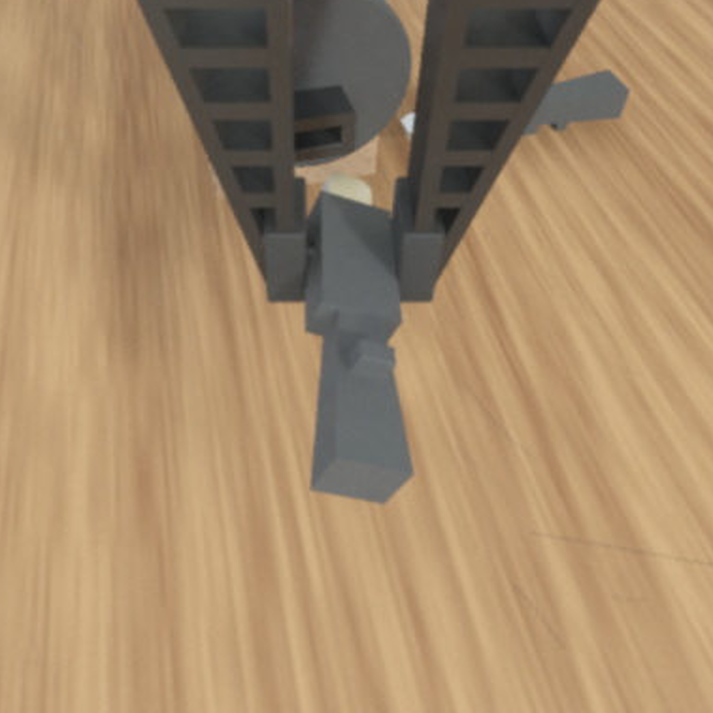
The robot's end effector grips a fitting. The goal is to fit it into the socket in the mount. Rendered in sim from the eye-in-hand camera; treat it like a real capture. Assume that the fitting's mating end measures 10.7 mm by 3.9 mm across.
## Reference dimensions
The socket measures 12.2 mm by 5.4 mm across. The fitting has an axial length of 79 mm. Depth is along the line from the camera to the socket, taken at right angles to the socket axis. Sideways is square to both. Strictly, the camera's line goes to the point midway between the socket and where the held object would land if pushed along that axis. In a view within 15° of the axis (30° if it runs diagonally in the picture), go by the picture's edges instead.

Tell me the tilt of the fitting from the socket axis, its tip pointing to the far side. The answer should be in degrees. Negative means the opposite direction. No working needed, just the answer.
5

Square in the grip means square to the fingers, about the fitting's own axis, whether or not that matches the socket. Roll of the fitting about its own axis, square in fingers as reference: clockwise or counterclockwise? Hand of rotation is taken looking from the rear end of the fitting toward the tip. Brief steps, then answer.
Across its tip, its midline runs from (331, 175) to (359, 183)
Square in the fingers, that would run from (330, 179) to (360, 179)
So it's rolled about 21° clockwise
Answer: clockwise

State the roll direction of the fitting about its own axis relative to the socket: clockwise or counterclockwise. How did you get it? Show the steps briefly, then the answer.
Across its tip, its midline runs from (331, 175) to (359, 183)
Matched to the socket, that would run from (330, 179) to (360, 179)
So it's rolled about 21° clockwise
Answer: clockwise

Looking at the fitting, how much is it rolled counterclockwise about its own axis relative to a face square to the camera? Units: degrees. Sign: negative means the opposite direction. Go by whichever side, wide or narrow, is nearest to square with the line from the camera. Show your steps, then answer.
Across its tip, its midline runs from (331, 175) to (359, 183)
Square to the camera, that would run from (330, 180) to (360, 178)
So it's rolled about 26° clockwise
Answer: -26

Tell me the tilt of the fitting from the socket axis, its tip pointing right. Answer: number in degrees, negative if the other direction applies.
13

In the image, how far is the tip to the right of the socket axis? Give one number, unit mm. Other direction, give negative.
1.9

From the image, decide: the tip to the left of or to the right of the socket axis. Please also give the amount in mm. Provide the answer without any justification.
1.9 mm right

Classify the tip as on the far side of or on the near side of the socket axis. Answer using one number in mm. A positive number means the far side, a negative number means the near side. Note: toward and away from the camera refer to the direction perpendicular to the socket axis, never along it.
-0.7
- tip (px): (345, 179)
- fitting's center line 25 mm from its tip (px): (349, 254)
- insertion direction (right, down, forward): [-0.25, -0.72, 0.64]
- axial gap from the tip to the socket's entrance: 18.8 mm
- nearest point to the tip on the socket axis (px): (339, 185)
